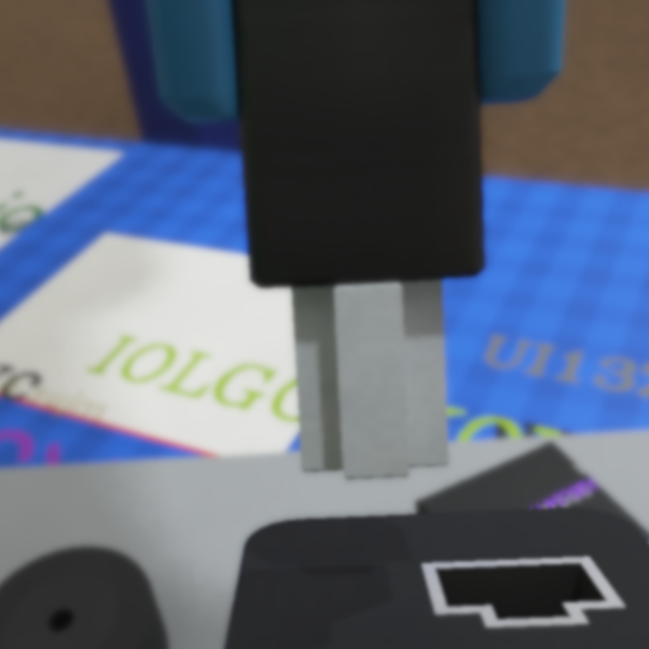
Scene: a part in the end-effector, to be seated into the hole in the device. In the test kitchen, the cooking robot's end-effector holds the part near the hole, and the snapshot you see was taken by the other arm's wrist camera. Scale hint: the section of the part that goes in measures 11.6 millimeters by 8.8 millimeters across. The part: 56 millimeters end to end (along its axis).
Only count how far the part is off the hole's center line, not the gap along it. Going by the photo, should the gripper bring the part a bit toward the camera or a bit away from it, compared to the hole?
A bit toward the camera, 2.8 mm.
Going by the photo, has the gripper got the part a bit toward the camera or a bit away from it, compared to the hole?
A bit away from the camera, 2.8 mm.
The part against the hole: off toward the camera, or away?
away
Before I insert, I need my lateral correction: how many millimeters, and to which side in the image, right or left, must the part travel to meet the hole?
11.1 mm, right
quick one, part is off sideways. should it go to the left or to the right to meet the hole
to the right
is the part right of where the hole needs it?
no
